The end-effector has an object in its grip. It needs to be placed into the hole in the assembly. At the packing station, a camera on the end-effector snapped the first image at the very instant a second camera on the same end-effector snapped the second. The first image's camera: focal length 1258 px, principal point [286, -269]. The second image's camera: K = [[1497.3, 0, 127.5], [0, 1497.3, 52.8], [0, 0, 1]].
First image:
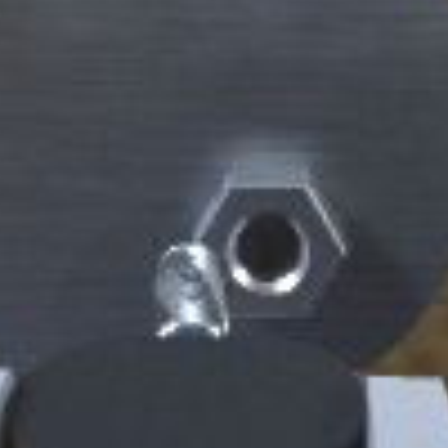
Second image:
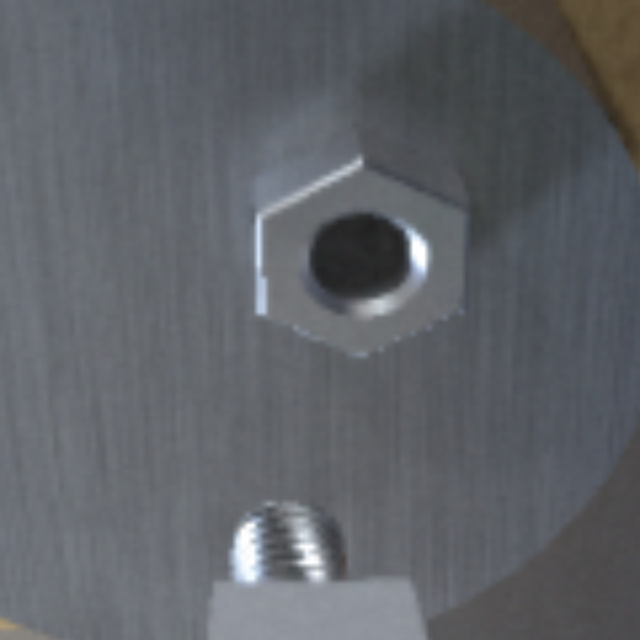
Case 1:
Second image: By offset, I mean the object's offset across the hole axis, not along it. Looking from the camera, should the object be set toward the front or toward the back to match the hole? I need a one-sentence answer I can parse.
It should be set toward the front.
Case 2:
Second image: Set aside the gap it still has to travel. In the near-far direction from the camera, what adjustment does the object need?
Move it nearer the camera.
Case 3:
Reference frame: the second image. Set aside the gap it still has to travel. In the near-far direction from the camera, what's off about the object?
It's too far from the camera.
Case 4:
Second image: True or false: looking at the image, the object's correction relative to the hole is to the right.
True
